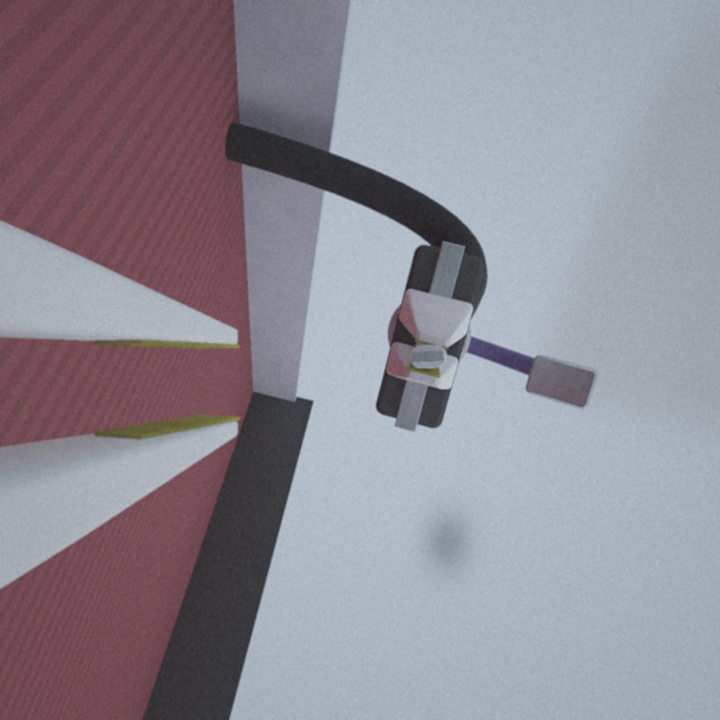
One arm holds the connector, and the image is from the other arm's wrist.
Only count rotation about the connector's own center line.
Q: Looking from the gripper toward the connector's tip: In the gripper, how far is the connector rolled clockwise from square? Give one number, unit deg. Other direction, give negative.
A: 17
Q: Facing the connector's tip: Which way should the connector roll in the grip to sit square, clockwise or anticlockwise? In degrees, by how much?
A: 17 deg clockwise
